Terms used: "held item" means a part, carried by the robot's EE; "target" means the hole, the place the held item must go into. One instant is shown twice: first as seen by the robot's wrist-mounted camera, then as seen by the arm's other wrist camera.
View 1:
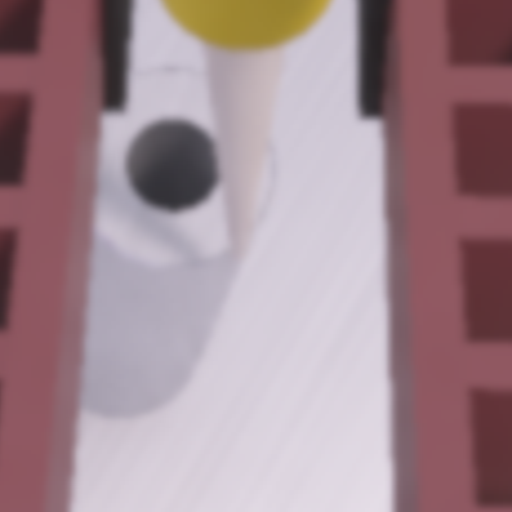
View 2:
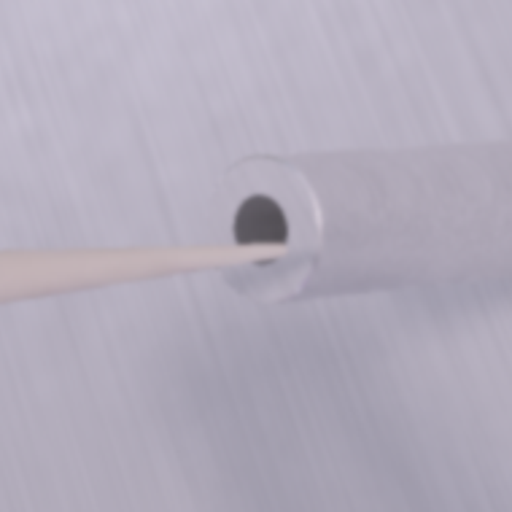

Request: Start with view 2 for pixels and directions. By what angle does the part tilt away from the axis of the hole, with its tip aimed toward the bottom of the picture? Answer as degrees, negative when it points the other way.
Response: 0
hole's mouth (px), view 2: [260, 229]
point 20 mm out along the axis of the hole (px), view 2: [143, 239]
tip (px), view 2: [283, 250]

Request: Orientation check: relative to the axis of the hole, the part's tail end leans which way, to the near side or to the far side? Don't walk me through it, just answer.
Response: far side

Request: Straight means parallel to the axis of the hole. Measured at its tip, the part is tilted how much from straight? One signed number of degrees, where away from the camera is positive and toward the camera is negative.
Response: -10°
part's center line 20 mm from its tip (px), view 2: [140, 263]
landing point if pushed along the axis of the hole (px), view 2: [333, 245]
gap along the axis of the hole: 8.6 mm
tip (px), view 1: [238, 252]
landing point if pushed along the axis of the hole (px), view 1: [227, 278]
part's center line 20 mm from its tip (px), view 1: [241, 158]

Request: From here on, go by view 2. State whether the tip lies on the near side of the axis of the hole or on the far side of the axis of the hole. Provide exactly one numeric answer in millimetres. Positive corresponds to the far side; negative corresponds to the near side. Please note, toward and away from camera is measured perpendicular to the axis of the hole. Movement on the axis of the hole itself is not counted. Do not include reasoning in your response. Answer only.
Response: -11.7
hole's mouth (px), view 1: [173, 164]
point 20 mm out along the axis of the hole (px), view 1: [195, 96]

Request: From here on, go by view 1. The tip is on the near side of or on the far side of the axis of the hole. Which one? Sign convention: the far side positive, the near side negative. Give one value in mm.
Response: -8.5

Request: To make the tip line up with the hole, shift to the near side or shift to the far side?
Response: far side
